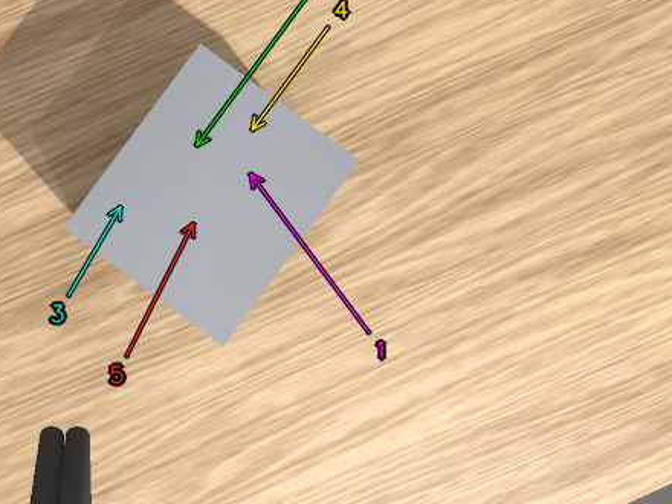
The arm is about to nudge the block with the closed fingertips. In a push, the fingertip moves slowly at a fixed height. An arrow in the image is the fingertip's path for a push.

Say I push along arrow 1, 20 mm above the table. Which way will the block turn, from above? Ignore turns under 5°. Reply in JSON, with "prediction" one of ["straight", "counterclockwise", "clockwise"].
{"prediction": "counterclockwise"}

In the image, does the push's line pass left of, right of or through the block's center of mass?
Right of it

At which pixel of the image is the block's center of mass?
(204, 191)

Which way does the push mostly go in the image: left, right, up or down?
up

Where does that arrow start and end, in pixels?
From (369, 332) to (250, 174)
